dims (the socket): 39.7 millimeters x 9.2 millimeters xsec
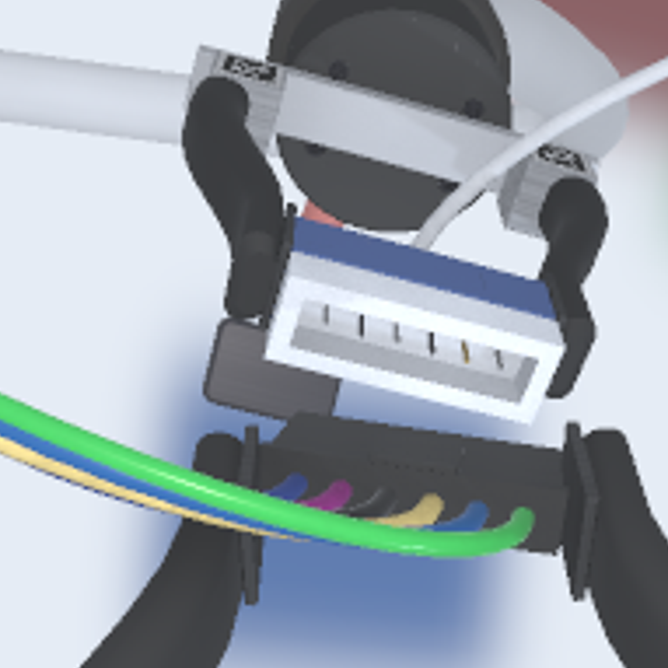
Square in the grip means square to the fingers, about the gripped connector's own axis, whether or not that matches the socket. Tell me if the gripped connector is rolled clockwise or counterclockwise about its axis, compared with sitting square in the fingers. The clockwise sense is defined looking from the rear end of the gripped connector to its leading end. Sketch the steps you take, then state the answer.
Across its leading end, its midline runs from (296, 437) to (558, 476)
Square in the fingers, that would run from (295, 451) to (560, 461)
So it's rolled about 6° clockwise
=> clockwise
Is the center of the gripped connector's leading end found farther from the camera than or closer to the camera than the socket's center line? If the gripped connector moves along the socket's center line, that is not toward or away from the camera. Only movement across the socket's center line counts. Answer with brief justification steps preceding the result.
Leading end at (426, 457), socket at (415, 353)
Gap along the axis ≈ 23.4 mm
Pushed straight in, it lands at (418, 372)
Its miss has a component of 19.7 px farther from the camera
Scale that way ≈ 5.27 px/mm
Offset = 19.7 / 5.27 = 3.7 mm
=> farther
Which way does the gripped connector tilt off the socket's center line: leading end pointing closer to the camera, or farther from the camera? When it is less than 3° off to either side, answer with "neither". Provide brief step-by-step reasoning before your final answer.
Leading end at (426, 457)
10 mm back along its center line: (417, 478)
If it were straight, that would be at (429, 499)
The difference has a component of 18.7 px closer to the camera
At about 5.72 px/mm, that's 18.7 / 5.72 = 3.3 mm
Its rear end leans asin(3.3 / 10) = 19° that way, so its leading end points farther from the camera
=> farther
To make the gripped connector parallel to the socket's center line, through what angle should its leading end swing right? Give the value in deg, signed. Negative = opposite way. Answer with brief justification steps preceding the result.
Leading end at (426, 457)
10 mm back along its center line: (417, 478)
If it were straight, that would be at (429, 499)
The difference has a component of 10.3 px left
At about 7.24 px/mm, that's 10.3 / 7.24 = 1.4 mm
Its rear end leans asin(1.4 / 10) = 8° that way, so its leading end points right
=> -8
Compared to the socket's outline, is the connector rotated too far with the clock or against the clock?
against
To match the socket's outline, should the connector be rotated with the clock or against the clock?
with
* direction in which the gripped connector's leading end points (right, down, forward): [0.20, -0.21, 0.96]
